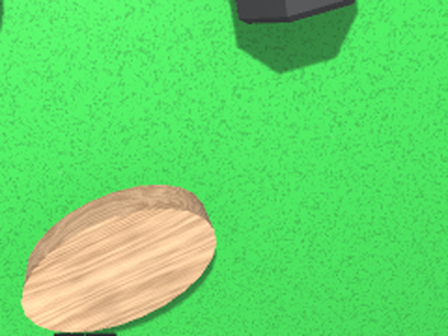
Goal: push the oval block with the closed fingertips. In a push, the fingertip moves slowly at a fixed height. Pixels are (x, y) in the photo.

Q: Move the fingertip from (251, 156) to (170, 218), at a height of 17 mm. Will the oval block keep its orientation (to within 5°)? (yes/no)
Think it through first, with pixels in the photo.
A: In the photo, it goes mostly left.
The center of mass is at (115, 258).
The push's line passes through the center of mass.
Pushing left, through the center of mass, slides it with almost no turn.
Answer: yes
